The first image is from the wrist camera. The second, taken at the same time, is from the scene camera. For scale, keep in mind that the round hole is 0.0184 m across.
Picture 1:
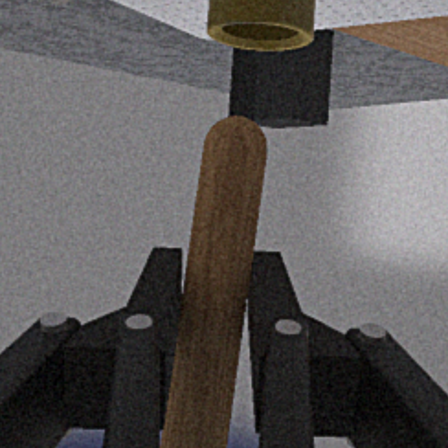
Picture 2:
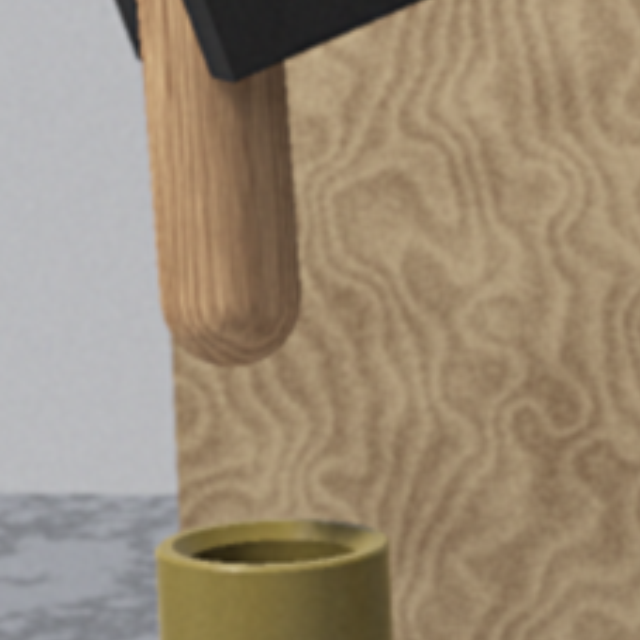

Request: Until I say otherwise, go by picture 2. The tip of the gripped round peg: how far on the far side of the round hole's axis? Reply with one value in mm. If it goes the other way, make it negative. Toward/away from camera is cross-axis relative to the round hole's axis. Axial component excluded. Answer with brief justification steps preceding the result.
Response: Picture 2: tip at [235, 365], round hole at [272, 542]
Picture 1: tip at [239, 117], round hole at [259, 37]
Let g be the gap along the axis, d the offset away from picture 2's camera, and s the offset to the right in picture 2
s ≈ -3.2 mm
In picture 2 it looks 19.0 mm out along the axis: 0.98 g + 0.21 d = 19.0
In picture 1 it looks -3.3 mm across the axis (right is positive): -0.92 d + 0.4 s = -3.3
Solving: g = 18.9 mm, d = 2.2 mm
Answer: 2.2
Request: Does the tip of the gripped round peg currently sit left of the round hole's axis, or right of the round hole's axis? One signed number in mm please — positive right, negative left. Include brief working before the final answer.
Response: Tip at [235, 365], round hole at [272, 542]
Gap along the axis ≈ 19.0 mm
Pushed straight in, it lands at [243, 539]
Its miss has a component of 29.2 px left
Scale that way ≈ 9.25 px/mm
Offset = 29.2 / 9.25 = 3.2 mm
Answer: -3.2
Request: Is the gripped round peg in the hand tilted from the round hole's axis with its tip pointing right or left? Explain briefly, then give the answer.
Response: Tip at [235, 365]
20 mm back along its center line: [222, 181]
If it were straight, that would be at [227, 181]
The difference has a component of 5.7 px left
At about 9.3 px/mm, that's 5.7 / 9.3 = 0.6 mm
Its back end leans asin(0.6 / 20) = 2° that way, so its tip points right
Answer: right
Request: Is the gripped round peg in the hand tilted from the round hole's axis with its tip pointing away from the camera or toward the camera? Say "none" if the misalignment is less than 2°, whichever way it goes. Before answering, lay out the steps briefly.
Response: If it were straight, the gripped round peg would be seen about 81° from end-on
It's seen about 84° from end-on
Its back end leans 84 - 81 = 3° away from the camera, so its tip points toward the camera
Answer: toward
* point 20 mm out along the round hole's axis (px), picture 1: [253, 121]
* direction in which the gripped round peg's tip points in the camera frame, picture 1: [0.14, -0.99, 0.05]
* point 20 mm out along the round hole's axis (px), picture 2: [264, 358]
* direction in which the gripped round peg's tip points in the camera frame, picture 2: [0.07, 1.00, 0.04]
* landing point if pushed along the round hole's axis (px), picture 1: [245, 38]
